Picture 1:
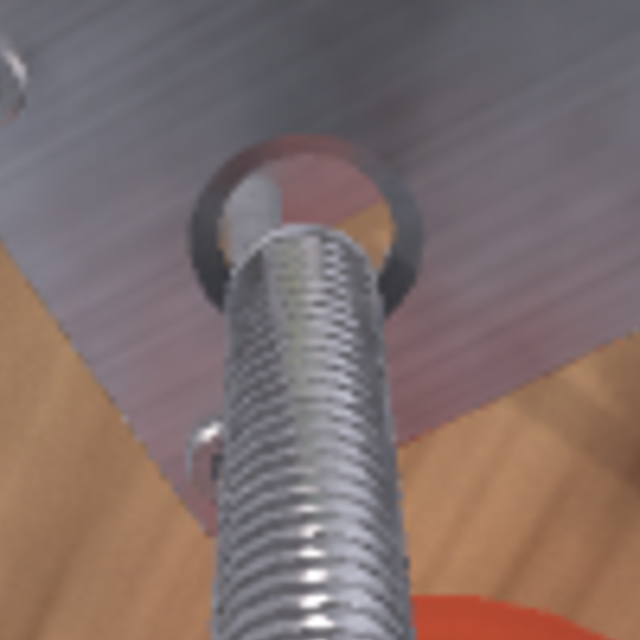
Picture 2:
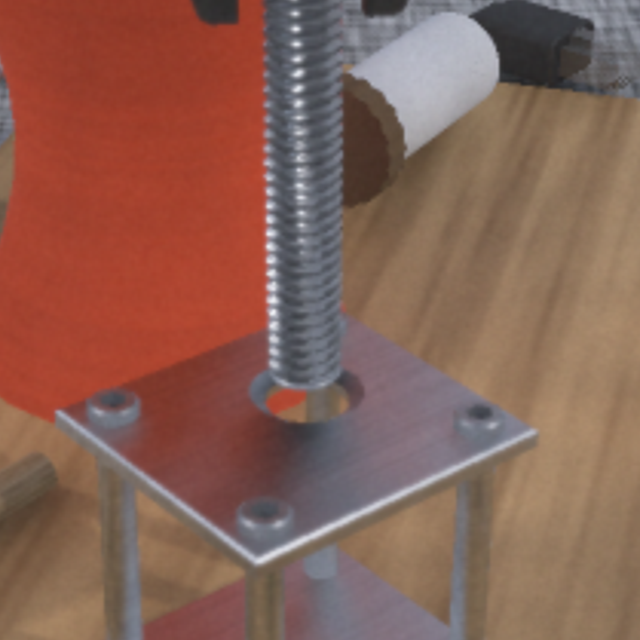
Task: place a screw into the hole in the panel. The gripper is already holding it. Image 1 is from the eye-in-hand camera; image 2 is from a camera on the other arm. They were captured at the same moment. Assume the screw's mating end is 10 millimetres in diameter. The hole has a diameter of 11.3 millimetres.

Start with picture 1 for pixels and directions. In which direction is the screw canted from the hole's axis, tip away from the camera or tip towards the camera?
Away
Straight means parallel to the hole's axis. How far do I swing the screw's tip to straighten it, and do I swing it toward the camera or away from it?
2°, toward the camera
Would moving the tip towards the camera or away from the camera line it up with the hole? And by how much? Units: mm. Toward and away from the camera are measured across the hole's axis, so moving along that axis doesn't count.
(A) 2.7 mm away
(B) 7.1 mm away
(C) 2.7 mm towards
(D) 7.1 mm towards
C
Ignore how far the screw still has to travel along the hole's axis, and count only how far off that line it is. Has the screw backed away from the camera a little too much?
Yes
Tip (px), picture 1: [304, 289]
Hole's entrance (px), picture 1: [306, 242]
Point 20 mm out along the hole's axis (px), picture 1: [304, 396]
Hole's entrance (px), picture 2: [307, 391]
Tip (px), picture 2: [304, 372]
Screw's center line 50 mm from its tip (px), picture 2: [303, 28]
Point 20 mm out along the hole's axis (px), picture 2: [308, 258]
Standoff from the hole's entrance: 1.3 mm
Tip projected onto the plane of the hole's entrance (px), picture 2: [304, 380]
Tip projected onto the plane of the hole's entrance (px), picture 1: [304, 280]
